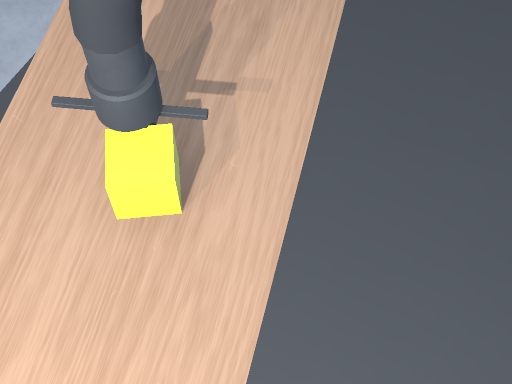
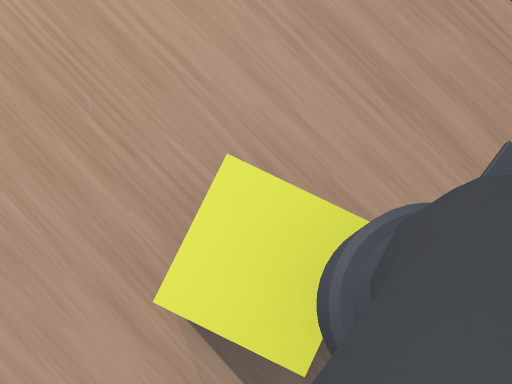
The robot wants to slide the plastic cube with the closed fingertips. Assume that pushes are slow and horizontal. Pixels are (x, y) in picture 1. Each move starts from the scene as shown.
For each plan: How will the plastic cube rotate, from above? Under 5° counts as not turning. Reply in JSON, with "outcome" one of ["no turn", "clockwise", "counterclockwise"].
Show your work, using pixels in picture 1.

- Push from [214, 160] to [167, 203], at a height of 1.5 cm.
Center of mass: [144, 172]
Looking along the push, its line passes 3.0 cm left of the center of mass.
Pushing on the left turns it clockwise.
Answer: {"outcome": "clockwise"}

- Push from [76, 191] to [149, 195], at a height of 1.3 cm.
Center of mass: [144, 172]
Looking along the push, its line passes 1.4 cm right of the center of mass.
Pushing on the right turns it counterclockwise.
Answer: {"outcome": "counterclockwise"}
